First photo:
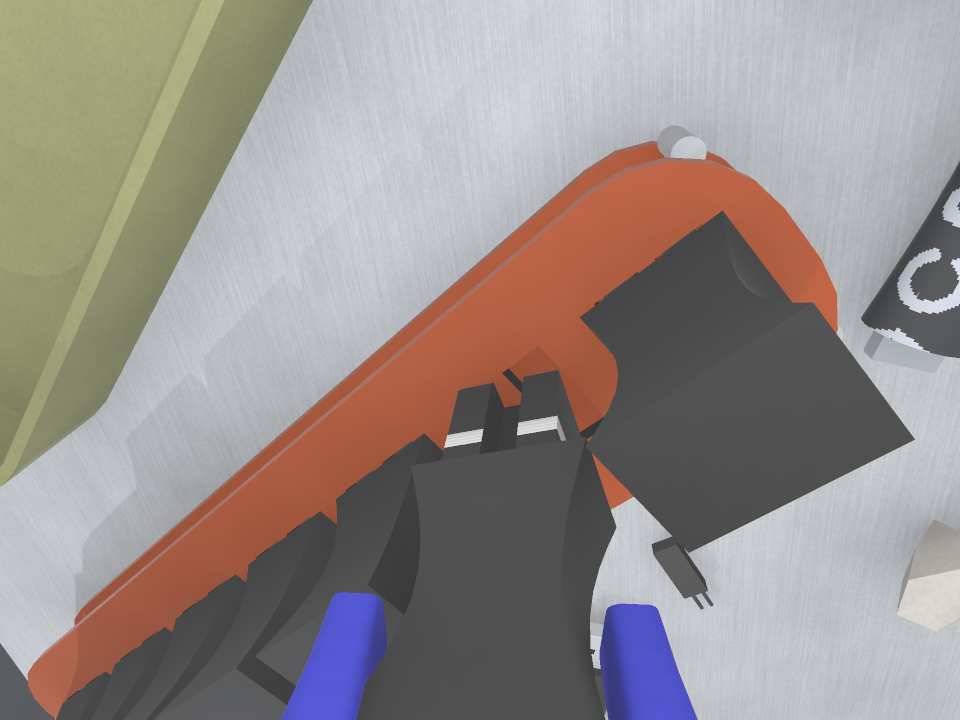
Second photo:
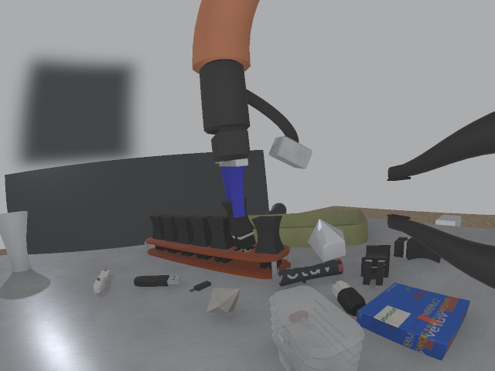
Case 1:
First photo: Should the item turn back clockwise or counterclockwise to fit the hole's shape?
counterclockwise
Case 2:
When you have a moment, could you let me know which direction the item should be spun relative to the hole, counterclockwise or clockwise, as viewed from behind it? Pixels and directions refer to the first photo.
Counterclockwise
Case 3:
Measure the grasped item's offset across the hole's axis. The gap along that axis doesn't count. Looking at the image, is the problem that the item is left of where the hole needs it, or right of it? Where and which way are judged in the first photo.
It's left of it.
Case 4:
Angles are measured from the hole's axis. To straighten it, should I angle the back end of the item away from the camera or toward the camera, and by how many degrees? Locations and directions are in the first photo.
Toward the camera, 9.1 degrees
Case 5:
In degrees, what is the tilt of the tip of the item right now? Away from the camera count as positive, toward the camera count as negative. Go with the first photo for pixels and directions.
-9.1°
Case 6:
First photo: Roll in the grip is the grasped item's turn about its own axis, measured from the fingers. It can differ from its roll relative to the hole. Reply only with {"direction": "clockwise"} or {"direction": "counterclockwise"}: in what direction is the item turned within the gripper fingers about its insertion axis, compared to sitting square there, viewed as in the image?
{"direction": "counterclockwise"}
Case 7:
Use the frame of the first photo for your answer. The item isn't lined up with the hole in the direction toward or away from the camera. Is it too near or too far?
Too near
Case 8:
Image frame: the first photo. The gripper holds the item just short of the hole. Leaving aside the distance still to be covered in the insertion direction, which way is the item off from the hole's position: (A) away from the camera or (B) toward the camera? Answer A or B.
B
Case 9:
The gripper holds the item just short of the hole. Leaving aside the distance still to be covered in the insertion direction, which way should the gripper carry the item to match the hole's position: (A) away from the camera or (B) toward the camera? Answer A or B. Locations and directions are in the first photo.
A
